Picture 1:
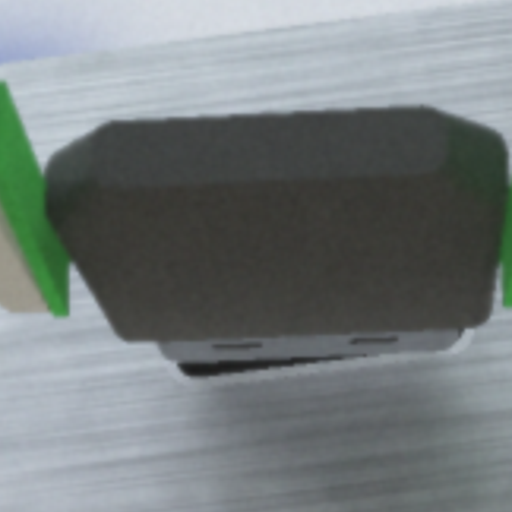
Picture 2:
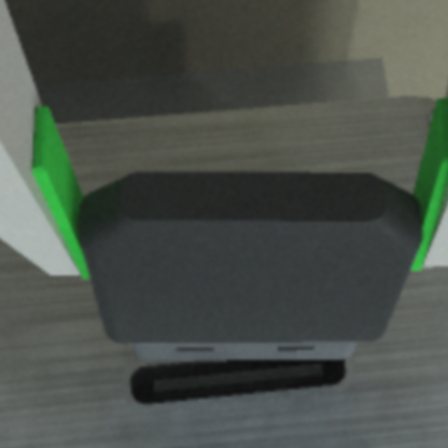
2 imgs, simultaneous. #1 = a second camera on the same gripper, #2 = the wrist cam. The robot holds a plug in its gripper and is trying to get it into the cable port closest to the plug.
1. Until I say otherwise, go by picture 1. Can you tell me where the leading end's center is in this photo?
[308, 333]

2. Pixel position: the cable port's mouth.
[319, 336]

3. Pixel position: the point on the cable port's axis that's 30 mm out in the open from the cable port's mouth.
[302, 225]

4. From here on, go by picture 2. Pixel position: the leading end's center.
[244, 342]

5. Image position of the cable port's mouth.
[238, 375]

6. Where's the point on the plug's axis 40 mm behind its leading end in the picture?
[252, 219]

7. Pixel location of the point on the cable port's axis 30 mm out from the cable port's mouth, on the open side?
[240, 308]

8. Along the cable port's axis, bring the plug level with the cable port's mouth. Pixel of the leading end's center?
[243, 359]

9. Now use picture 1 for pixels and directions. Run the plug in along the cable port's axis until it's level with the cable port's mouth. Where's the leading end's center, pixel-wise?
[312, 359]

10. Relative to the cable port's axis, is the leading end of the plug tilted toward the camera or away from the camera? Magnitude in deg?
away, 1.7 deg

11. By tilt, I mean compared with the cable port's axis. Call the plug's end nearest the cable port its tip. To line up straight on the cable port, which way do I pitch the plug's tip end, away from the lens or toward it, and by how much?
Toward the lens, 1.7°

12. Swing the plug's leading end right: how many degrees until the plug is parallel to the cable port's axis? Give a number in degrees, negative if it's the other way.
-0.8

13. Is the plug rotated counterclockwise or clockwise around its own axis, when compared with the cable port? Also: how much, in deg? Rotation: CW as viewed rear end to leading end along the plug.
clockwise, 5.4 deg

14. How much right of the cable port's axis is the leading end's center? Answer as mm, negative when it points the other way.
-1.1

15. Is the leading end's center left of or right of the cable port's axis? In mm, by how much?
left, 1.1 mm

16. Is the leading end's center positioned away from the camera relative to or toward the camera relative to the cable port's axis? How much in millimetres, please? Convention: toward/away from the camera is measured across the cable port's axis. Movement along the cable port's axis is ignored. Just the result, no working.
toward, 2.5 mm

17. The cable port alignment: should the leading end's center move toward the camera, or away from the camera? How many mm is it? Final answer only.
away, 2.5 mm

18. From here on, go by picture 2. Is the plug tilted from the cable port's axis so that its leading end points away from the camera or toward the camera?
toward

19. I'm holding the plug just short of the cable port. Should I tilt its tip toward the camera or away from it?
Away from the camera.
